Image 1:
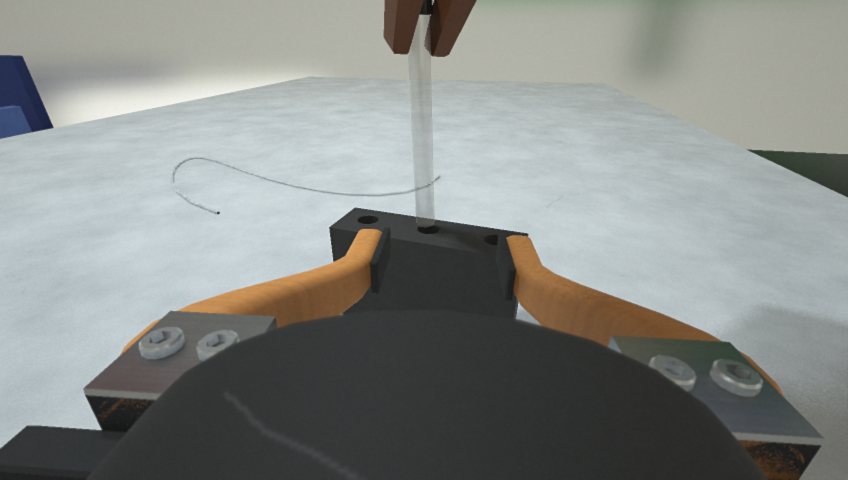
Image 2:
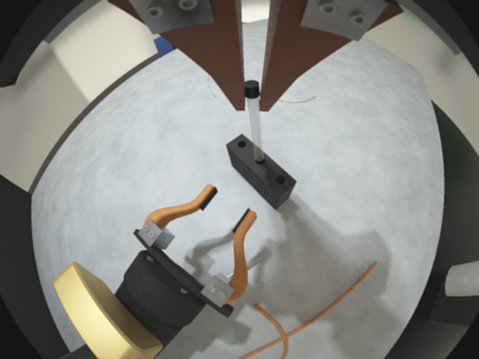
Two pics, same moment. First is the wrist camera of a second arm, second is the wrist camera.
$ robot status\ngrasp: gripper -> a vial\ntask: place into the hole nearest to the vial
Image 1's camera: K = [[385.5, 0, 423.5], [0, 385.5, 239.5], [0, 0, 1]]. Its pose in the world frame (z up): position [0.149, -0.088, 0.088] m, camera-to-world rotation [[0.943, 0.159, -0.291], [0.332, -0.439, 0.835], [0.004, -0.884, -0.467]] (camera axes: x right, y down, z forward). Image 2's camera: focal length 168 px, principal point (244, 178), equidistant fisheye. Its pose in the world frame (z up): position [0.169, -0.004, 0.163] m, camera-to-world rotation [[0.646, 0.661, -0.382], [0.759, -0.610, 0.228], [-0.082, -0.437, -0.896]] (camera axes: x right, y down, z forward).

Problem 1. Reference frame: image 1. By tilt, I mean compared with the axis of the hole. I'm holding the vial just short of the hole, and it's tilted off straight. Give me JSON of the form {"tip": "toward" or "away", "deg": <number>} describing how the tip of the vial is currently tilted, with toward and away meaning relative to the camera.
{"tip": "away", "deg": 2}
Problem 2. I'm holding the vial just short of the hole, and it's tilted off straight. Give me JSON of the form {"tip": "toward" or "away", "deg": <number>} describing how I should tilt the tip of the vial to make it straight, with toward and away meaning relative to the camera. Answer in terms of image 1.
{"tip": "toward", "deg": 2}
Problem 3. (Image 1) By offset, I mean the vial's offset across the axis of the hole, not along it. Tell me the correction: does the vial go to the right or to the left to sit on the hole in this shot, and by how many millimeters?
To the right, 1.4 millimeters
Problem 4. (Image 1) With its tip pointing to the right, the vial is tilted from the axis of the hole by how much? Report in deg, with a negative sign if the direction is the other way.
2
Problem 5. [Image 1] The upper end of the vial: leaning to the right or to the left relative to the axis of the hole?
left
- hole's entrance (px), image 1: (428, 228)
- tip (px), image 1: (425, 223)
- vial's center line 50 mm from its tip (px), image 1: (421, 108)
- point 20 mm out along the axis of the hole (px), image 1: (429, 186)
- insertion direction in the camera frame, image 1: [0.00, 0.88, 0.47]
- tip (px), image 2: (259, 158)
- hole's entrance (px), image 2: (260, 160)
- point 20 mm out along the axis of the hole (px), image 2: (260, 149)
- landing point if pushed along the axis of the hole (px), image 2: (259, 159)
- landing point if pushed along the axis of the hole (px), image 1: (425, 228)
